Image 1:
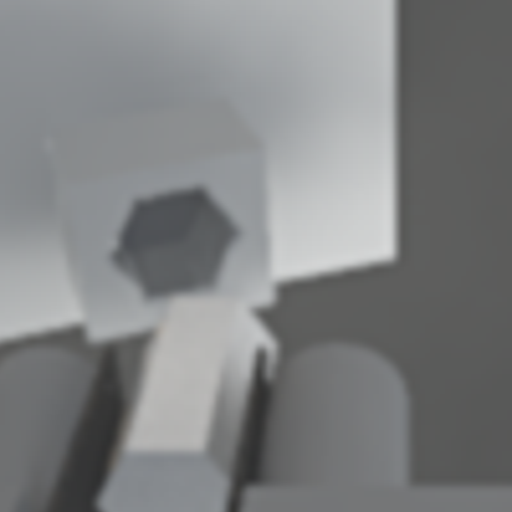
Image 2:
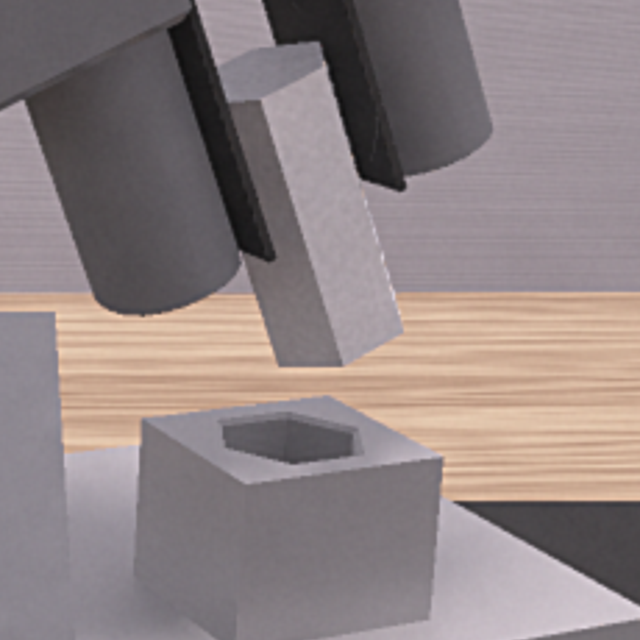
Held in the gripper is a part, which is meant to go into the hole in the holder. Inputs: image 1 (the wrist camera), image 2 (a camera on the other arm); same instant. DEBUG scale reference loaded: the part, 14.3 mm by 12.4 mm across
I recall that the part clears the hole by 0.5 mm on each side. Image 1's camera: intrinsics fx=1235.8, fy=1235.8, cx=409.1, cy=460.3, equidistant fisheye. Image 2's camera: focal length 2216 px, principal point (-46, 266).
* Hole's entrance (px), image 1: (175, 246)
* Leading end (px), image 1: (211, 345)
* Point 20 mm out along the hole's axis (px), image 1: (218, 331)
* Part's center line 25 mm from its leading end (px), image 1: (176, 485)
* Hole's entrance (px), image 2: (289, 437)
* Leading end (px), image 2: (337, 333)
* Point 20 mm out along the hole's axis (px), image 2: (302, 245)
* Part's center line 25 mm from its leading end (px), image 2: (266, 102)
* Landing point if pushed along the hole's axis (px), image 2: (328, 456)
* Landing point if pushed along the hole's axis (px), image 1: (185, 292)
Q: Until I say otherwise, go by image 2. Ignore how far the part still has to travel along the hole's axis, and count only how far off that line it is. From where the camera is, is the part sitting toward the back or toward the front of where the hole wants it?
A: front
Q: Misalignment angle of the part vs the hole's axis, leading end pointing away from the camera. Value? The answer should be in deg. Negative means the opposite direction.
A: 12
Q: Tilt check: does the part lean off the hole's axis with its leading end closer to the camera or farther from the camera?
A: Farther
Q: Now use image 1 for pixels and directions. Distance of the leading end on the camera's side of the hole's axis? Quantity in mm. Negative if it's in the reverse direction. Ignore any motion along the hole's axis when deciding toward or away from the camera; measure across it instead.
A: -6.2
